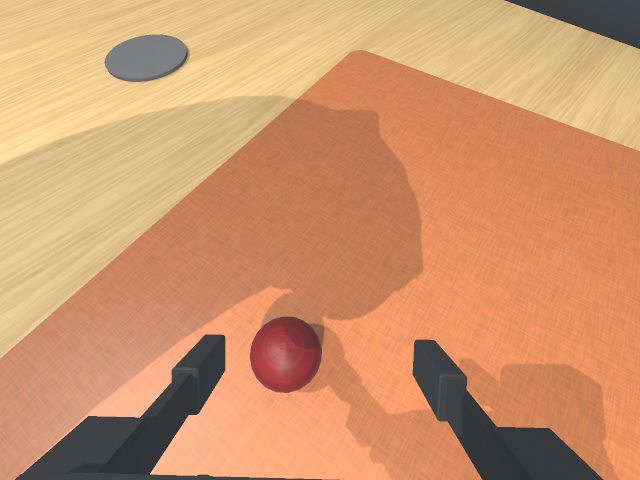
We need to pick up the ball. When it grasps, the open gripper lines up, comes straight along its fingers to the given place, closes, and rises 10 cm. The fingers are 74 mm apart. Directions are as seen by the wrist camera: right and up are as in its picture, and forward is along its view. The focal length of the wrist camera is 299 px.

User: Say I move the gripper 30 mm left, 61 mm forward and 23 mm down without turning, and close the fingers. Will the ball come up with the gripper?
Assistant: Yes
